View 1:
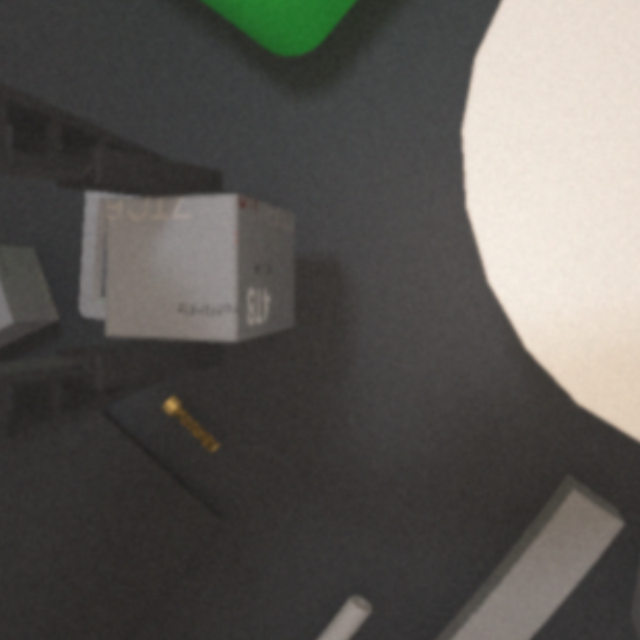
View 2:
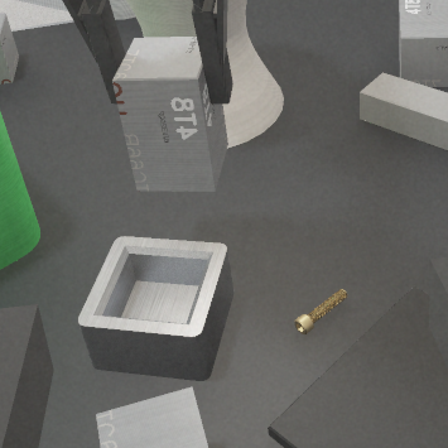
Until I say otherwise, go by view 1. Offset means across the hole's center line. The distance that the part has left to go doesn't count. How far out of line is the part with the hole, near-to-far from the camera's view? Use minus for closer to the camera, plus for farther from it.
-39.3 mm

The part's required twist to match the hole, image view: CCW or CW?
CW

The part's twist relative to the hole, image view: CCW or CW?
CCW

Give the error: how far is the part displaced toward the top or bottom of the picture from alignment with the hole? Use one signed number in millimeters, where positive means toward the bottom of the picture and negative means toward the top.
+3.5 mm
